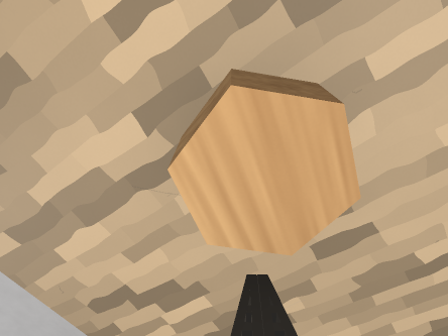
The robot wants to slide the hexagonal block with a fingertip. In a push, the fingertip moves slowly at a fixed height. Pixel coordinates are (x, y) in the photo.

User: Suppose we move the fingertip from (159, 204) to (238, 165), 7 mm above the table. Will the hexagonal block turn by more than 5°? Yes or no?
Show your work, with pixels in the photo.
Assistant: In the photo, it goes mostly right.
The center of mass is at (262, 164). Projected to the push's height, it's at (260, 154).
The push's line passes through the center of mass.
Pushing right, through the center of mass, slides it with almost no turn.
Answer: No
